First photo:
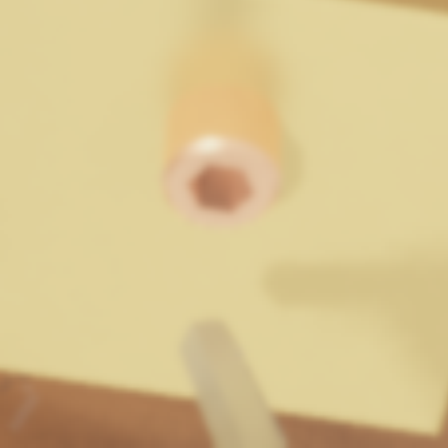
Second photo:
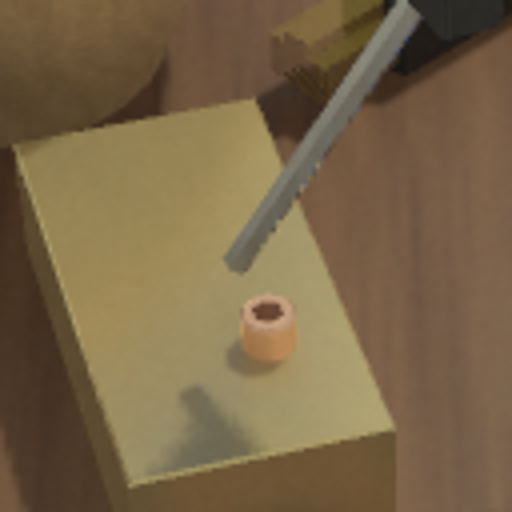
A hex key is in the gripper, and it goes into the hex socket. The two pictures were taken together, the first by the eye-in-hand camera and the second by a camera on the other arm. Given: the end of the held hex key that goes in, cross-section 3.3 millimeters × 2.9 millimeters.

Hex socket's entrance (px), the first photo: (220, 188)
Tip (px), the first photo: (207, 345)
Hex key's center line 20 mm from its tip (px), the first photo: (248, 437)
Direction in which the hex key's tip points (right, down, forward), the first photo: [-0.14, 0.04, 0.99]
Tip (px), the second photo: (234, 266)
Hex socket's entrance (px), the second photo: (268, 311)
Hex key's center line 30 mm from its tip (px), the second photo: (368, 69)
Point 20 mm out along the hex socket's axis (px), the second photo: (261, 181)
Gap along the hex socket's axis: 8.4 mm
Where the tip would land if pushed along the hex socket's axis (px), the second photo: (237, 319)
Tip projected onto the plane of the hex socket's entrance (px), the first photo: (211, 238)

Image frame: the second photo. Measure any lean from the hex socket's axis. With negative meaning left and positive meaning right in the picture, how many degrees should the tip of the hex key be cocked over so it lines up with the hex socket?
32.7°

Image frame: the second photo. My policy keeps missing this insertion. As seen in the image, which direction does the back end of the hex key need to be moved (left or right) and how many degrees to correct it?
Left, 32.7 degrees

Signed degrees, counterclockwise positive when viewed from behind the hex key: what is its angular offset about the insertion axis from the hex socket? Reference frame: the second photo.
+12.3

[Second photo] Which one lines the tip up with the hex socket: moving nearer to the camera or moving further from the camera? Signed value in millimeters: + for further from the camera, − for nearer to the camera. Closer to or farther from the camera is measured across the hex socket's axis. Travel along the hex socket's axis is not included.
1.1

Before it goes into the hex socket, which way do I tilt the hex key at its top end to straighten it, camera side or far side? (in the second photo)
Camera side

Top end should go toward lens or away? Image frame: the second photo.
toward

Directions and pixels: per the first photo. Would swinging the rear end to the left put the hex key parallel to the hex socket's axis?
Yes
